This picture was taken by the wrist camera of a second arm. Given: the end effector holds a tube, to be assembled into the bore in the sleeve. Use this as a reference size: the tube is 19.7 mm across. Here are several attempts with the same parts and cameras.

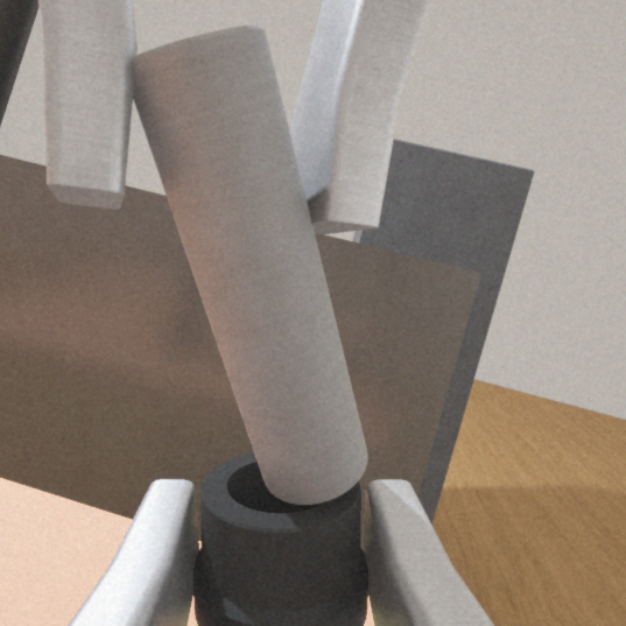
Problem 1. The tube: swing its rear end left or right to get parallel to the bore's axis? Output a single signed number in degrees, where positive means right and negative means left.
14
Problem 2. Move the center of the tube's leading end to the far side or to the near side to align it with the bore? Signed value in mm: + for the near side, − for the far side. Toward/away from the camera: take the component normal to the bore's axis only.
-0.3
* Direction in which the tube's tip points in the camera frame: [0.25, 0.90, 0.35]

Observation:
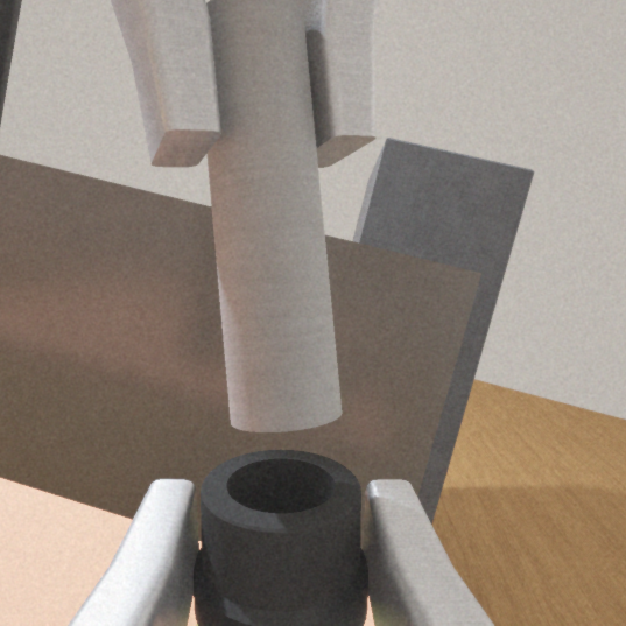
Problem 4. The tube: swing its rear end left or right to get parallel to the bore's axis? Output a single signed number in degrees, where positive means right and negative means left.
5
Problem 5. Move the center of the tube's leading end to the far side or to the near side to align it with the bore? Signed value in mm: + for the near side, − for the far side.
-3.2
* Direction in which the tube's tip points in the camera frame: [0.09, 1.00, -0.03]

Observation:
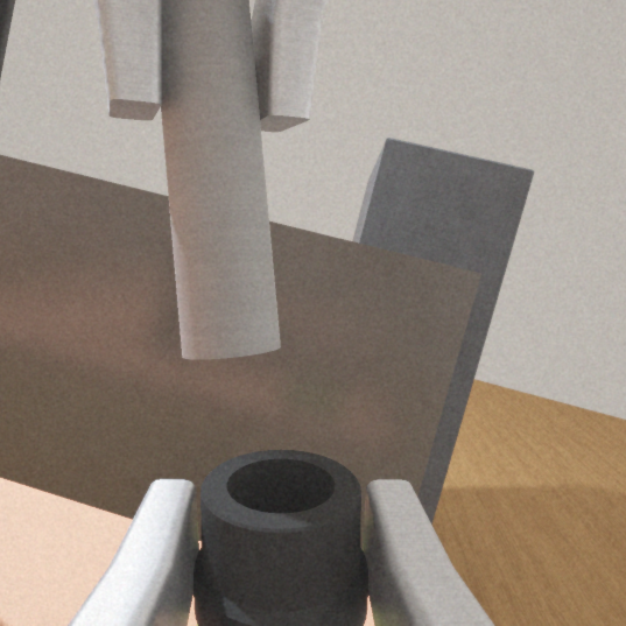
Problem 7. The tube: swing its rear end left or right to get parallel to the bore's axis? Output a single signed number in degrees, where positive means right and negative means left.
5
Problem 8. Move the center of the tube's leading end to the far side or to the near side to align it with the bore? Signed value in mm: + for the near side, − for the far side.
10.3
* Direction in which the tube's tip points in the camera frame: [0.09, 1.00, -0.02]

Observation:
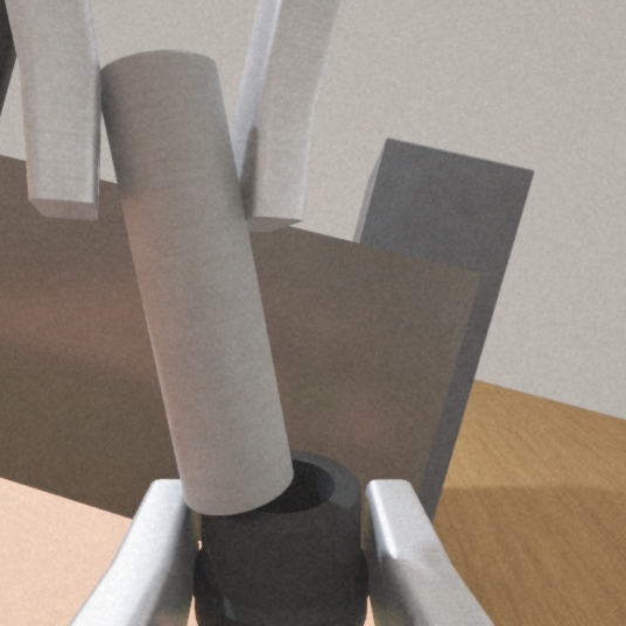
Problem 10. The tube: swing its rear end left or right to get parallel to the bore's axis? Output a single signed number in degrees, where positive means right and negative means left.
10
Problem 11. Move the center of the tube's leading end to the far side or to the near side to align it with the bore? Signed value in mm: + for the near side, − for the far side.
-3.0
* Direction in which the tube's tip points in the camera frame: [0.18, 0.98, 0.11]

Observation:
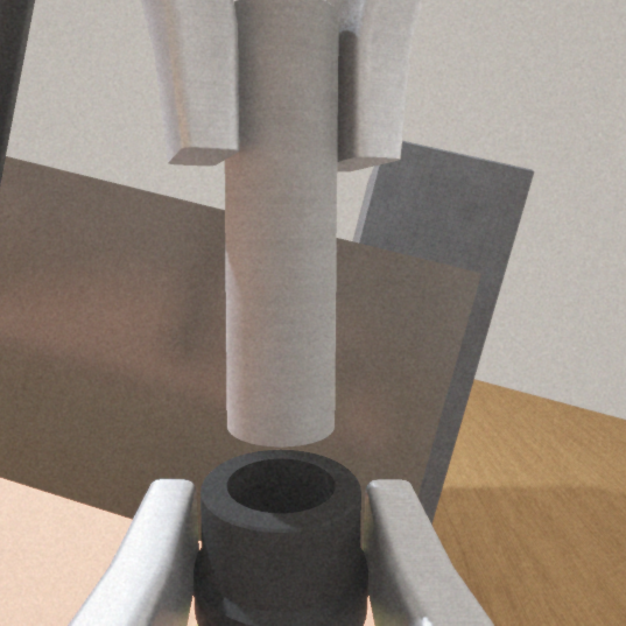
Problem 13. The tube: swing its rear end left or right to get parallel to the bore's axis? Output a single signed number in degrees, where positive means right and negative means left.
0
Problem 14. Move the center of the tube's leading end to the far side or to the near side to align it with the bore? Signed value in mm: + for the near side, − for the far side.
0.0
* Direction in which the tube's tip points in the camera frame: [0.00, 1.00, 0.09]

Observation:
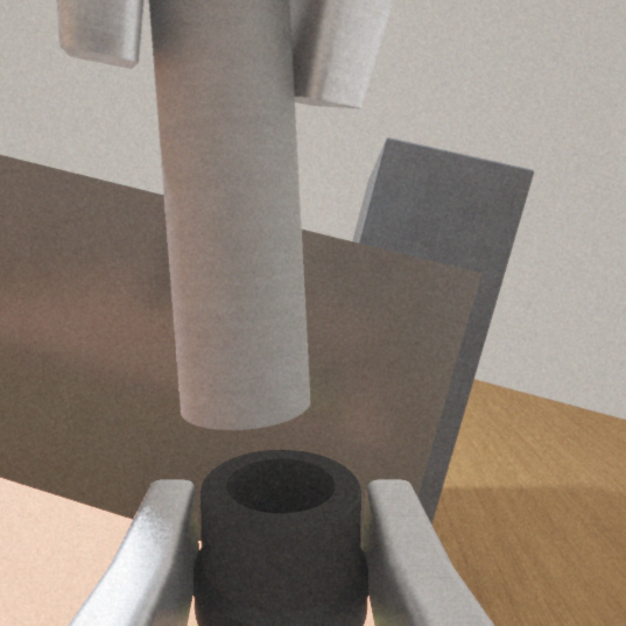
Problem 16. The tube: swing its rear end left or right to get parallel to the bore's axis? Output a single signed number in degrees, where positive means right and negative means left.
3
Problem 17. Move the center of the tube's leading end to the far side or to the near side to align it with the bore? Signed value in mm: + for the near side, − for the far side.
-14.5
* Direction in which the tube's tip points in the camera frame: [0.06, 0.99, 0.10]
